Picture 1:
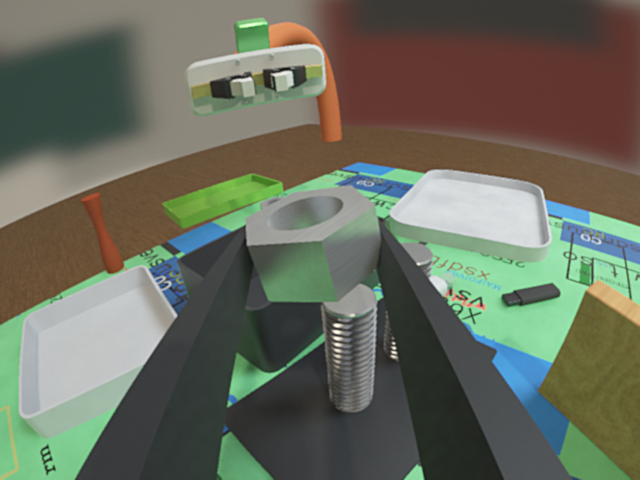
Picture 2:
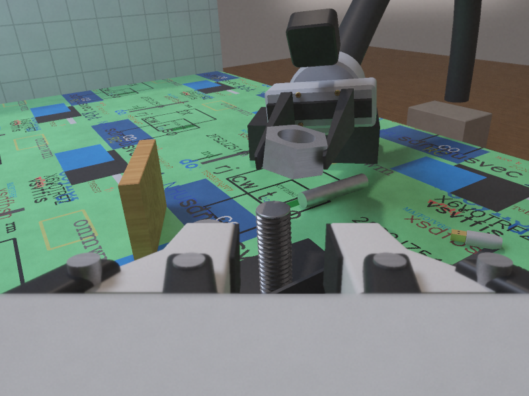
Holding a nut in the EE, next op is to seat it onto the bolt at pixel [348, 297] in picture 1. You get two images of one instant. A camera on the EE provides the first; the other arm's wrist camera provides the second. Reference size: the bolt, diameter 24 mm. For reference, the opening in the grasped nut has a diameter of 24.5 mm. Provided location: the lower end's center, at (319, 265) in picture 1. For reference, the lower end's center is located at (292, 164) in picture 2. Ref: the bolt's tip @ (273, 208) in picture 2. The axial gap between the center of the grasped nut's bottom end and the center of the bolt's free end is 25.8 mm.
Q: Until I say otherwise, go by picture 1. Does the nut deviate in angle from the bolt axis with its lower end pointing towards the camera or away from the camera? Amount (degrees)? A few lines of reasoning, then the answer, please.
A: Lower end at (319, 265)
20 mm back along its center line: (305, 212)
If it were straight, that would be at (315, 211)
The difference has a component of 0.1 px towards the camera
At about 1.25 px/mm, that's 0.1 / 1.25 = 0.1 mm
Its back end leans asin(0.1 / 20) = 0° that way
Answer: 0°

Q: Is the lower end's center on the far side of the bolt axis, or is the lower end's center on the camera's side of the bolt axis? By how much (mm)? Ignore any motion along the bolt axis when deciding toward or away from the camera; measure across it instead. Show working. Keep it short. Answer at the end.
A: Picture 1: lower end at (319, 265), bolt at (348, 297)
Picture 2: lower end at (292, 164), bolt at (273, 208)
Let g be the gap along the axis, d the offset away from picture 1's camera, and s the offset to the right in picture 1
s ≈ -10.1 mm
In picture 1 it looks 11.1 mm out along the axis: 0.79 g + 0.61 d + 0.03 s = 11.1
In picture 2 it looks 28.0 mm out along the axis: 0.88 g - 0.45 d + 0.13 s = 28.0
Solving: g = 25.8 mm, d = -14.7 mm
Answer: Camera's side, 14.7 mm

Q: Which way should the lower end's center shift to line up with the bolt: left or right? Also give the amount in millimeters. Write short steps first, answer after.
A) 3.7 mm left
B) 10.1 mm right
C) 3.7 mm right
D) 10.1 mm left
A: Lower end at (319, 265), bolt at (348, 297)
Gap along the axis ≈ 25.8 mm
Pushed straight on, it lands at (325, 322)
Its miss has a component of 25.2 px left
Scale that way ≈ 2.5 px/mm
Offset = 25.2 / 2.5 = 10.1 mm
Answer: B

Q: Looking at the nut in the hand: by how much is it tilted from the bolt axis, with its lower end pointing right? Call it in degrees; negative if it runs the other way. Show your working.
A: Lower end at (319, 265)
20 mm back along its center line: (305, 212)
If it were straight, that would be at (315, 211)
The difference has a component of 9.9 px left
At about 3.2 px/mm, that's 9.9 / 3.2 = 3.1 mm
Its back end leans asin(3.1 / 20) = 9° that way, so its lower end points right
Answer: +9
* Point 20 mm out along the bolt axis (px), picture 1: (347, 256)
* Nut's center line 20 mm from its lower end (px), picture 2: (296, 136)
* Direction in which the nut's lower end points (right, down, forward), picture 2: [-0.10, 0.87, 0.48]
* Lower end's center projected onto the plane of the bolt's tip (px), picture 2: (292, 199)
